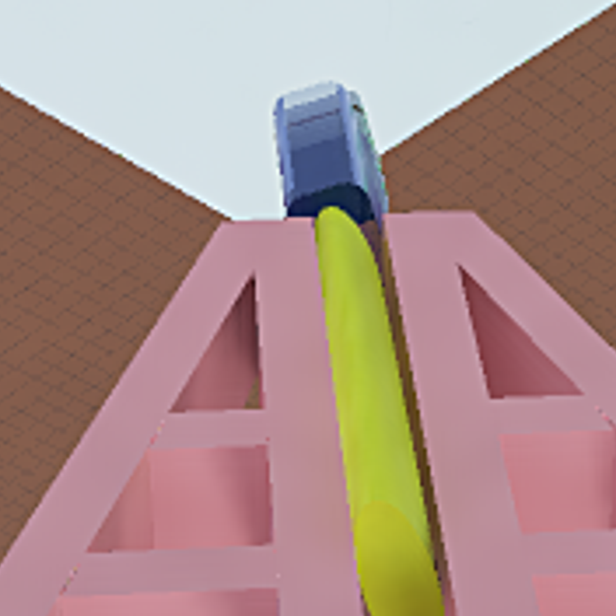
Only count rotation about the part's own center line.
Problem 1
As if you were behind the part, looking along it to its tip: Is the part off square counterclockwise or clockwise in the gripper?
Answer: Counterclockwise
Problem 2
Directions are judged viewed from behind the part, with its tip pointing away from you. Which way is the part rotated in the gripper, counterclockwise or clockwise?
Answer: Counterclockwise
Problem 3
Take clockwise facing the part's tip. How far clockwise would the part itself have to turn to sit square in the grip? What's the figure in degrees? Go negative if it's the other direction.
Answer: -15
